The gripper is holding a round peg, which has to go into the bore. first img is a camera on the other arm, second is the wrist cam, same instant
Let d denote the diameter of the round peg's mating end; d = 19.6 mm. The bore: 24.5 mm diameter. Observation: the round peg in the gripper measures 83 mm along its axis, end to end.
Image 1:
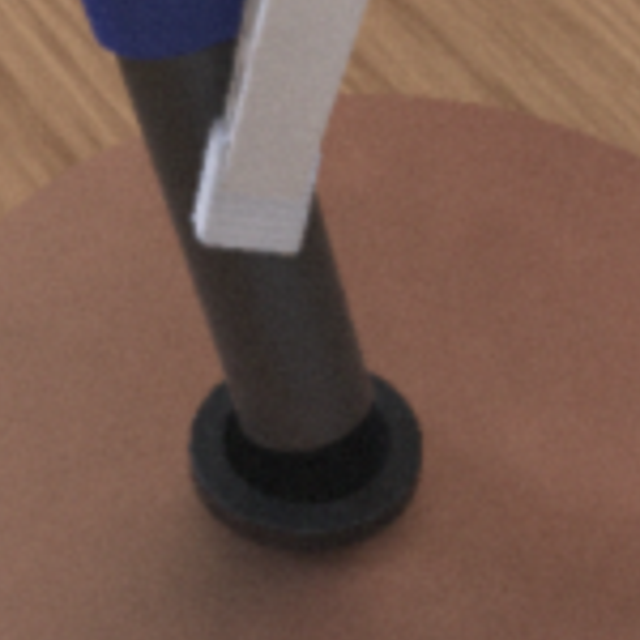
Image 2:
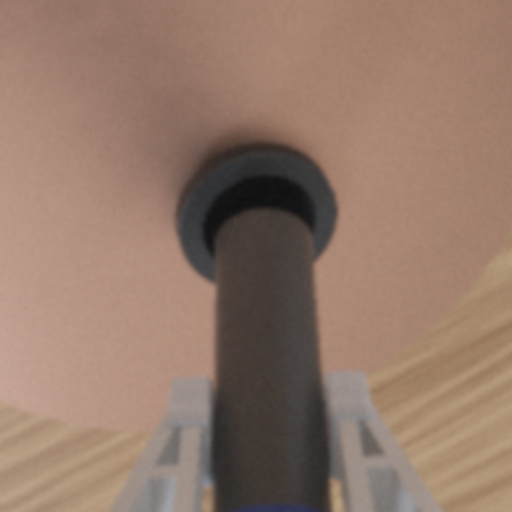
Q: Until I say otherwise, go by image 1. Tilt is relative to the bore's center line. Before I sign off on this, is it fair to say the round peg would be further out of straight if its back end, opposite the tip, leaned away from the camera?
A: Yes
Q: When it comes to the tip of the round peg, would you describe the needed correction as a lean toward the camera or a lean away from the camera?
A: Away
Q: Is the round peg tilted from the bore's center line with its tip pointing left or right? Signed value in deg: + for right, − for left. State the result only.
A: +15
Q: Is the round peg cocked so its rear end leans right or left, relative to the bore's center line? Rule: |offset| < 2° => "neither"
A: Left
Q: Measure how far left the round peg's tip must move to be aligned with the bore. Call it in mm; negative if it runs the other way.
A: 0
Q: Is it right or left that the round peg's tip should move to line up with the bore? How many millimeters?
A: 0 mm
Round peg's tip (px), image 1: (310, 415)
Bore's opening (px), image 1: (306, 438)
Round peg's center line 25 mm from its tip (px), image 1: (266, 276)
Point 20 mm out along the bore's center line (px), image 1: (309, 345)
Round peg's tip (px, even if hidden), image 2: (263, 236)
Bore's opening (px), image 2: (260, 225)
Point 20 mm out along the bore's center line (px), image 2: (283, 280)
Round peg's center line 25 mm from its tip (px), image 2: (266, 333)
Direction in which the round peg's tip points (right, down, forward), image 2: [-0.06, -0.71, 0.70]
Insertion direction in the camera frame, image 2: [-0.27, -0.52, 0.81]
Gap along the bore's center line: 5 mm
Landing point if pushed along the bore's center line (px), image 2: (258, 224)
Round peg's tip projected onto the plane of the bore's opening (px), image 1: (309, 437)
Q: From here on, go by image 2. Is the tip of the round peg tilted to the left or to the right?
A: The tip is tilted to the right.
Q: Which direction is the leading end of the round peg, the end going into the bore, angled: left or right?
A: right
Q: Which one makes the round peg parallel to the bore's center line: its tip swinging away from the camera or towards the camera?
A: Away
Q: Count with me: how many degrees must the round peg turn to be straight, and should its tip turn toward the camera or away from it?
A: 9 degrees, away from the camera.
